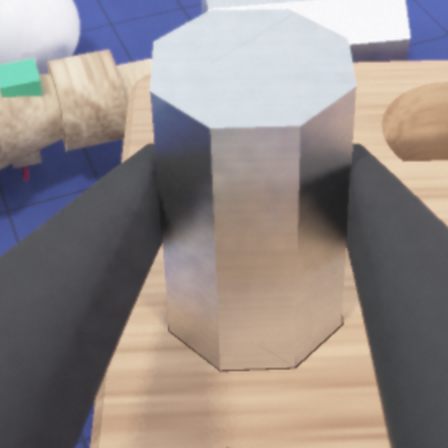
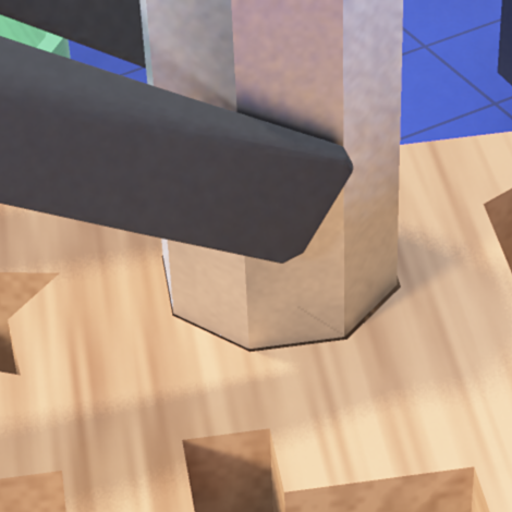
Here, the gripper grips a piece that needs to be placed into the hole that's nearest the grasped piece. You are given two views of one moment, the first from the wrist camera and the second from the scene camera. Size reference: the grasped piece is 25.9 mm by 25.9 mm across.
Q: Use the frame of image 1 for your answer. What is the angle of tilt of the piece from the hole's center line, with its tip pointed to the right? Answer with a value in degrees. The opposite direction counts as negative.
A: 0
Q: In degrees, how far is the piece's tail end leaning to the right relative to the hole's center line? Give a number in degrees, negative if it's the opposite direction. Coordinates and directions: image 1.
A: 0
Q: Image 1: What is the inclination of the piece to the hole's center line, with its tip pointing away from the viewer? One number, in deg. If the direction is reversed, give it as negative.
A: 0
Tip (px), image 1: [254, 300]
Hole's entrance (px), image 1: [255, 300]
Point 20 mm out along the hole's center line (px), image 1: [253, 205]
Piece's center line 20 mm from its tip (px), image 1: [253, 205]
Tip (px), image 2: [278, 269]
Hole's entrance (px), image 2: [279, 271]
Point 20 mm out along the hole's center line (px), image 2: [274, 130]
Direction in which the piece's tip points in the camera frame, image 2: [0.05, 0.75, 0.66]
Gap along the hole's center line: 0.2 mm
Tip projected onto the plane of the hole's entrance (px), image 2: [278, 270]
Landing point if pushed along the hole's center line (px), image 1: [254, 300]
